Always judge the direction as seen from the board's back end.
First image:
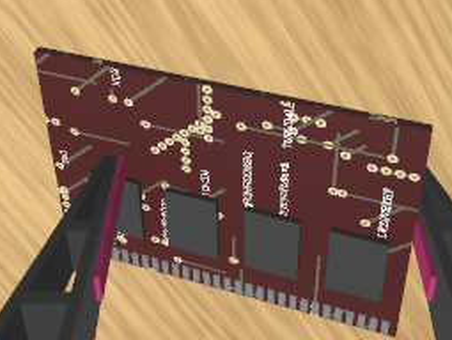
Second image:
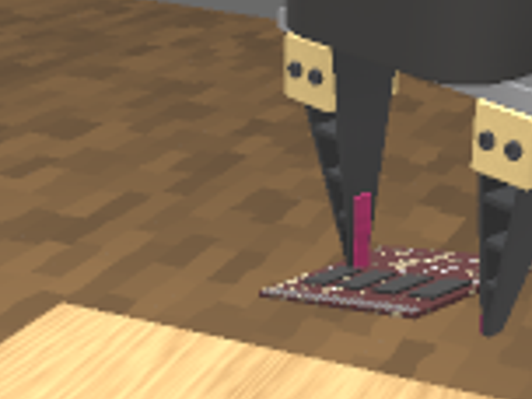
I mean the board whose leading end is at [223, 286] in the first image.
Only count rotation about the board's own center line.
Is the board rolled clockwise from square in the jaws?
Yes
